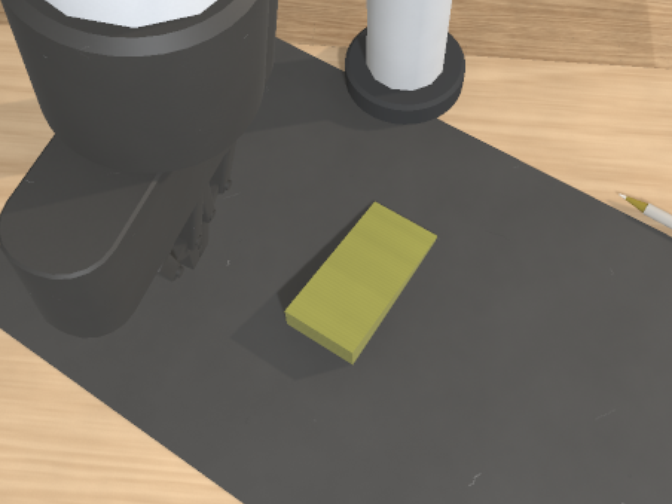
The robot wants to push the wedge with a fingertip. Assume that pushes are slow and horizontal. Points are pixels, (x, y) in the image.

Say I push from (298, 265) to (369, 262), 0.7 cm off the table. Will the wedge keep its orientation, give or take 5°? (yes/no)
no
